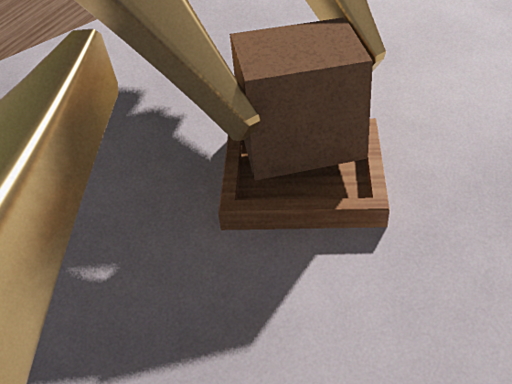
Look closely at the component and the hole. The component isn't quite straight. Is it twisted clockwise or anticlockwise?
anticlockwise
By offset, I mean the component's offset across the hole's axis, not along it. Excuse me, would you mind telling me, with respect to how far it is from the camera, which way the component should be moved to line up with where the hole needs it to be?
Nearer the camera
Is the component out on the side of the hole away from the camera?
Yes
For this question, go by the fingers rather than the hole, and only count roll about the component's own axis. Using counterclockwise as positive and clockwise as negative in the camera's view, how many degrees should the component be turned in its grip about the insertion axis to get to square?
+23°
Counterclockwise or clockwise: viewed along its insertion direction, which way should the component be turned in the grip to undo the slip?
It should be turned counterclockwise in the grip.
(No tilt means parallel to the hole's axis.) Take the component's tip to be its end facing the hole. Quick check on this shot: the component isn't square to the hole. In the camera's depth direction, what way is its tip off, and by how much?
Toward the camera, 4°
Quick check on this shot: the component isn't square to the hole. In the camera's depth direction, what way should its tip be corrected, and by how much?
Away from the camera, 4°
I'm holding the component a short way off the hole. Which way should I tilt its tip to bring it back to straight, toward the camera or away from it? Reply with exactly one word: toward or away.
away
